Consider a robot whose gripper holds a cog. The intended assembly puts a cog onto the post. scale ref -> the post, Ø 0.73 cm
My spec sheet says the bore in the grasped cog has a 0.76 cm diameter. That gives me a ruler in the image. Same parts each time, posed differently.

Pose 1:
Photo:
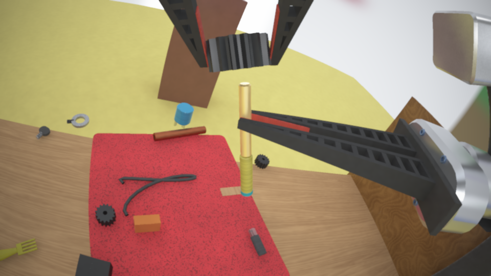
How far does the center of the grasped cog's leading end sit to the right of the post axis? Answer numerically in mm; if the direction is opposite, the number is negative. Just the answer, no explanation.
-2.3
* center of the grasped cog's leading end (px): [240, 67]
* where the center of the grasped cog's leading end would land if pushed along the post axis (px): [240, 83]

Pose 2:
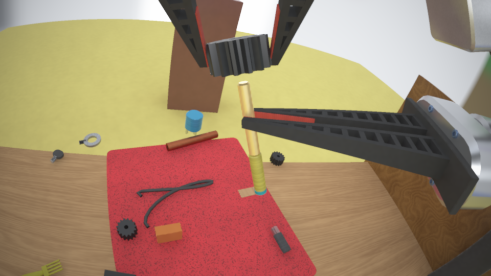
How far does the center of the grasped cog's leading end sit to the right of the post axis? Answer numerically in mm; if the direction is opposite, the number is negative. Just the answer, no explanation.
0.1
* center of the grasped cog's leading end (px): [241, 68]
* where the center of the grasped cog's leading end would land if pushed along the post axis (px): [243, 82]

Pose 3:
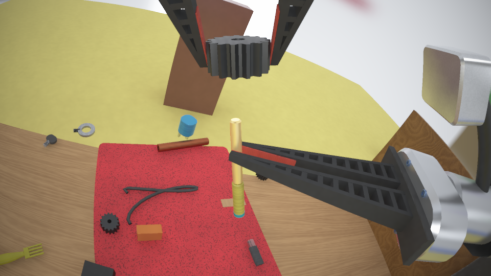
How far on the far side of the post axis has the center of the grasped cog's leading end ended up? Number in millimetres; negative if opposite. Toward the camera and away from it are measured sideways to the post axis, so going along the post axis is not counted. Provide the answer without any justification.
-2.3
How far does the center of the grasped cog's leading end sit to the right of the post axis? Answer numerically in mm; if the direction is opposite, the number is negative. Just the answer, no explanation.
2.8
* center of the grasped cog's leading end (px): [238, 69]
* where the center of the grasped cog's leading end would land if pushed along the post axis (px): [240, 121]

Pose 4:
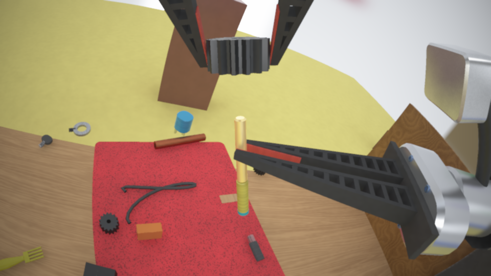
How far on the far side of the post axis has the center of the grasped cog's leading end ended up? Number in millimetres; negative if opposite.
0.0
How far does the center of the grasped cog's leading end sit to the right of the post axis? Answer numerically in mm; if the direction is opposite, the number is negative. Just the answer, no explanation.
0.0
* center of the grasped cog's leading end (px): [238, 69]
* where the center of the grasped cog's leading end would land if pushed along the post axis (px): [240, 117]

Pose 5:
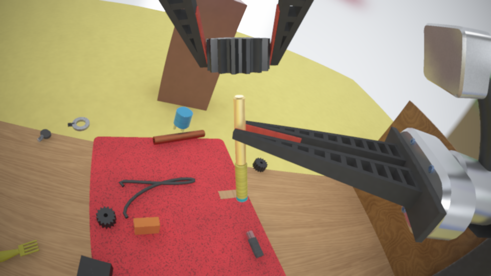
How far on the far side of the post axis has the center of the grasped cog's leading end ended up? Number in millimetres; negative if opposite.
-4.2
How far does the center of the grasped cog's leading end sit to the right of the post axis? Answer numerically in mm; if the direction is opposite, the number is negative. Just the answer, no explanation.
0.0
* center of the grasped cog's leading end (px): [238, 68]
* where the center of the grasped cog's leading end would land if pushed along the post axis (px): [239, 98]

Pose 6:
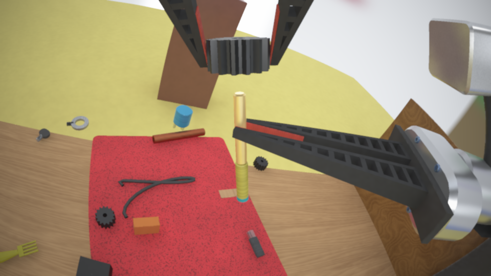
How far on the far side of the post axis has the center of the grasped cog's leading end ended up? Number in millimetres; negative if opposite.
0.0
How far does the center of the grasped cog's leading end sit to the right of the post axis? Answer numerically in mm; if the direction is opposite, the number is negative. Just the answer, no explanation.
0.0
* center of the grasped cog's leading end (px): [238, 69]
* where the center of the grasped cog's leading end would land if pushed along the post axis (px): [239, 93]

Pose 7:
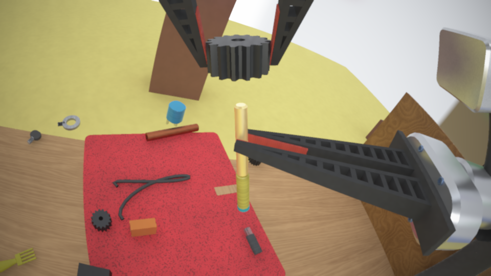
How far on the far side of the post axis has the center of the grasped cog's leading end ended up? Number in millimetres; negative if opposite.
12.1
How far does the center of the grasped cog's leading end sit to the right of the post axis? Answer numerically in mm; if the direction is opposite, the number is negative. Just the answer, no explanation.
-0.8
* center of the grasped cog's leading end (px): [238, 70]
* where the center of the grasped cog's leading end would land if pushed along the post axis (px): [239, 96]

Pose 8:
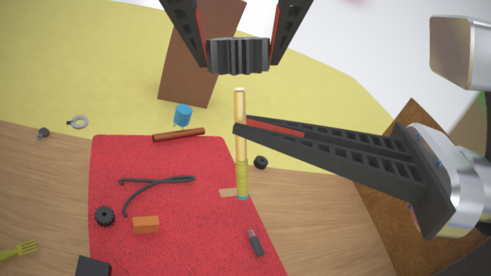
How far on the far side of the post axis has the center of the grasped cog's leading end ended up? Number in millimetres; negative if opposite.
0.1
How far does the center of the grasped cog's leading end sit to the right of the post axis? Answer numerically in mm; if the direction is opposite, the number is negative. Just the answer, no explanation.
-0.1
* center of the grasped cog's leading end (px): [238, 69]
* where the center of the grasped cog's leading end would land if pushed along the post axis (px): [239, 88]
